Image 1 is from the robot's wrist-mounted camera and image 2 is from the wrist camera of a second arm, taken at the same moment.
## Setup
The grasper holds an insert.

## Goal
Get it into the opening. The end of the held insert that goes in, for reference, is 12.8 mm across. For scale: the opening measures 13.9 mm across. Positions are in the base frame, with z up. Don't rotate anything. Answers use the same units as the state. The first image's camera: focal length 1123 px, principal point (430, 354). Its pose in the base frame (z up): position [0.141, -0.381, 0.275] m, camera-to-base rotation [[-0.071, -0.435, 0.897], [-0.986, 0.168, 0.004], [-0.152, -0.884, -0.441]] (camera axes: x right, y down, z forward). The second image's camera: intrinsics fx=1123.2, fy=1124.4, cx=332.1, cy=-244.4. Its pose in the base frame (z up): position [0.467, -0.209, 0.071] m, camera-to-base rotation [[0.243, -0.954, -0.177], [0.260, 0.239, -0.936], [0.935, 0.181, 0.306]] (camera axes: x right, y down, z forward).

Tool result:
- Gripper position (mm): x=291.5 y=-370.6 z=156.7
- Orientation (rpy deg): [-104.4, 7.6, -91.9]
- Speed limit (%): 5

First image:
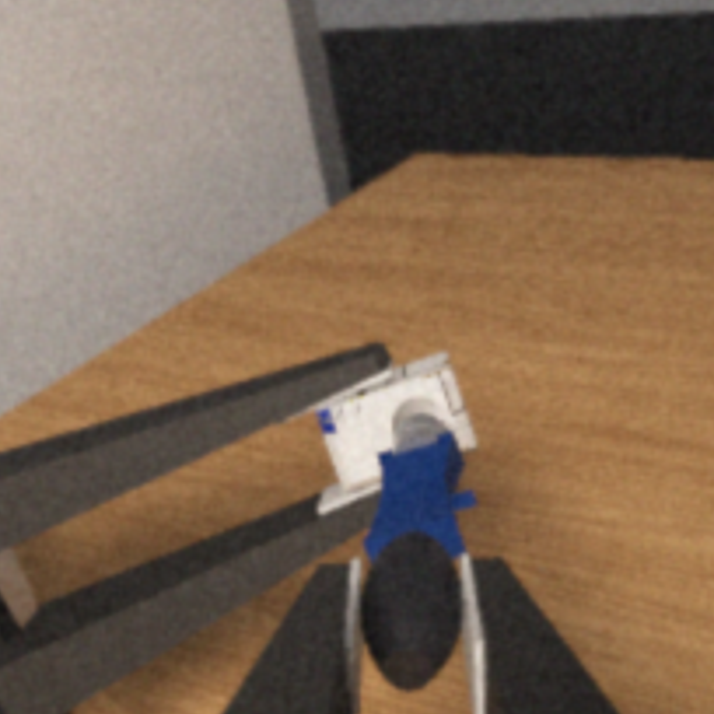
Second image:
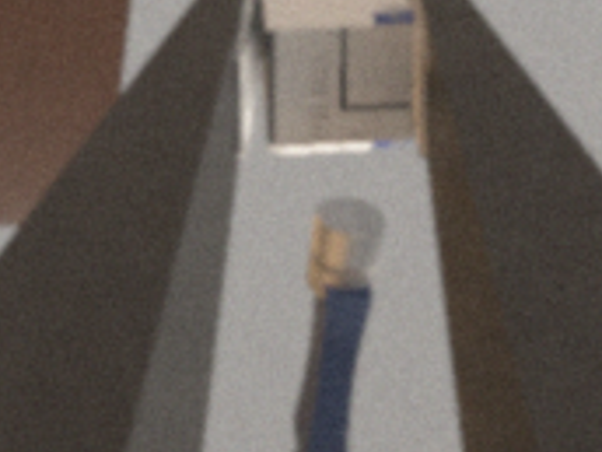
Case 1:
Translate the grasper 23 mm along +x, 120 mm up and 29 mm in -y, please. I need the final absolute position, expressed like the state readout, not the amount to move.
x=314.5 y=-399.6 z=276.7

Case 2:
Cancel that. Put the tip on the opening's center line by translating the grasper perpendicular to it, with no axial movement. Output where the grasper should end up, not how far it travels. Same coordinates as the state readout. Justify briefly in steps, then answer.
Now at x=291.5 y=-370.6 z=156.7
Move by x=-1.1 y=0.6 z=-4.2
x: 291.5 - 1.1 = 290.4
y: -370.6 + 0.6 = -370.0
z: 156.7 - 4.2 = 152.5
Answer: x=290.4 y=-370.0 z=152.5
